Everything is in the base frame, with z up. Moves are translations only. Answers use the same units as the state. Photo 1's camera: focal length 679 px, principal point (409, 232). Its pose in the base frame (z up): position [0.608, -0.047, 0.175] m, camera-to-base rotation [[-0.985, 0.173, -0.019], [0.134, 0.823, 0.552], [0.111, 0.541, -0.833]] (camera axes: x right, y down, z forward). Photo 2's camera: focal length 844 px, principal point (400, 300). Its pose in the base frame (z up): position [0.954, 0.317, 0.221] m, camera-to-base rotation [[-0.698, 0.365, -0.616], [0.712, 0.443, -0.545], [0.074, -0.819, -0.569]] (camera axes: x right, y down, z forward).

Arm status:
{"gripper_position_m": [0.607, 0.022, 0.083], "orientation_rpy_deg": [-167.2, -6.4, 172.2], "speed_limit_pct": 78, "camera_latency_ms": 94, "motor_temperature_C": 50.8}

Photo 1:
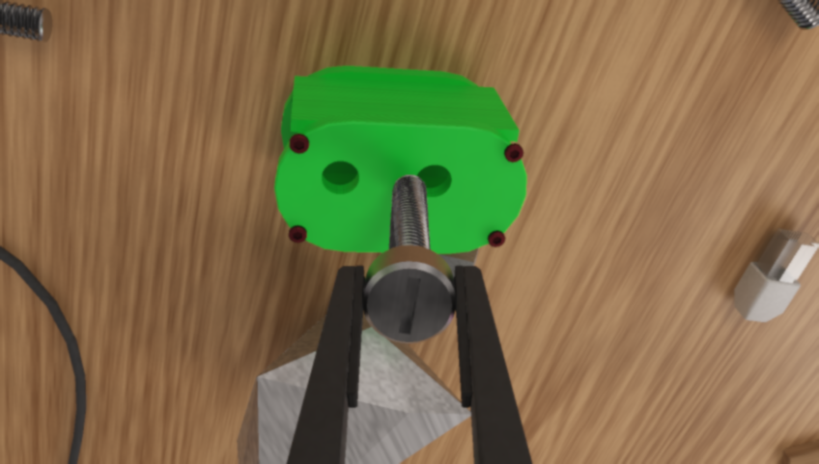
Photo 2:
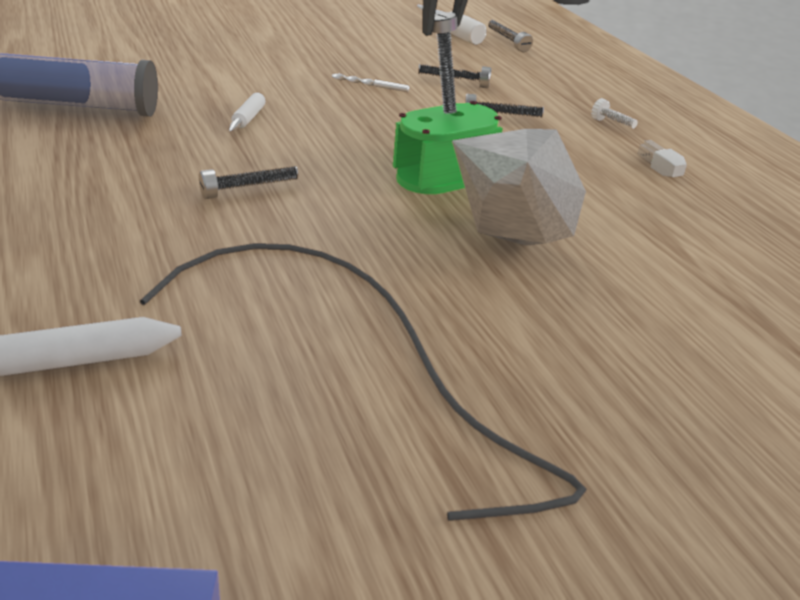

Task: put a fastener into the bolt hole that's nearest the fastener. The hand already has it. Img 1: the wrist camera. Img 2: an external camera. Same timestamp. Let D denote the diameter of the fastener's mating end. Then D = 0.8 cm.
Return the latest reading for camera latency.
94 ms
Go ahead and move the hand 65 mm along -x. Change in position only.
[-0.065, 0.000, 0.000]
